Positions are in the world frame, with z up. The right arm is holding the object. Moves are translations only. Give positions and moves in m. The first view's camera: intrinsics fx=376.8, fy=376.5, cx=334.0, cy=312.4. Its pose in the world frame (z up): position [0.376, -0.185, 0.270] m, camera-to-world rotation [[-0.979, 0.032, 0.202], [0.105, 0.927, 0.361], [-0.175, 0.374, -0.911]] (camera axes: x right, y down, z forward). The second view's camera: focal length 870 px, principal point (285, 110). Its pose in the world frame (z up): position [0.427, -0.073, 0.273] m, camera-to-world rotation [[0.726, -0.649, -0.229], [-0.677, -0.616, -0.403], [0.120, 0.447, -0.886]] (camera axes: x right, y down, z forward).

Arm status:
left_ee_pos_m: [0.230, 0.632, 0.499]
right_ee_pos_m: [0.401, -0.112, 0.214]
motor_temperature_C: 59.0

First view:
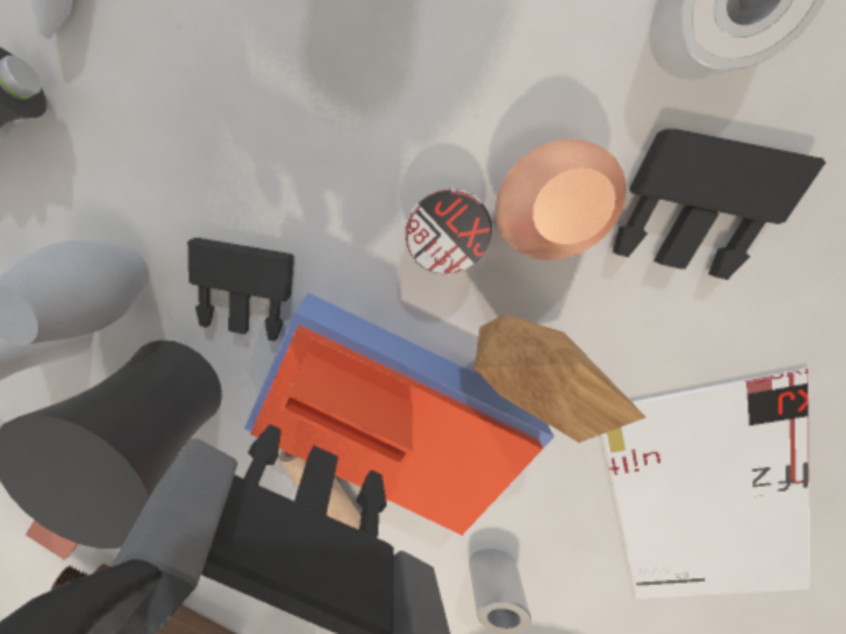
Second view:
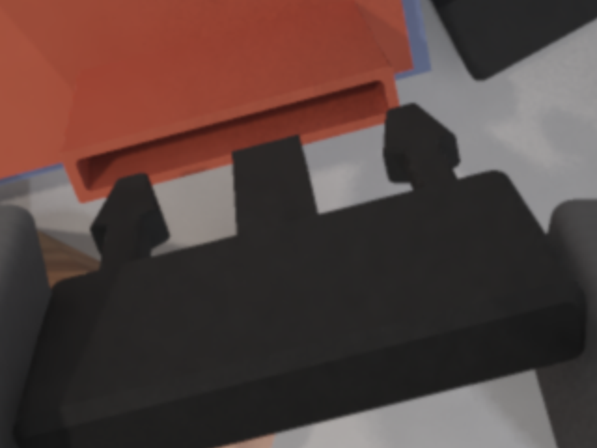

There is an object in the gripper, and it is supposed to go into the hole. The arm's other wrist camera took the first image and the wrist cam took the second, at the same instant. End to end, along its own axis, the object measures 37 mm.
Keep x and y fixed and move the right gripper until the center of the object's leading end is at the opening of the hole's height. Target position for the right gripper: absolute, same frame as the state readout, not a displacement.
[0.401, -0.112, 0.204]
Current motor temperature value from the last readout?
59.0 C
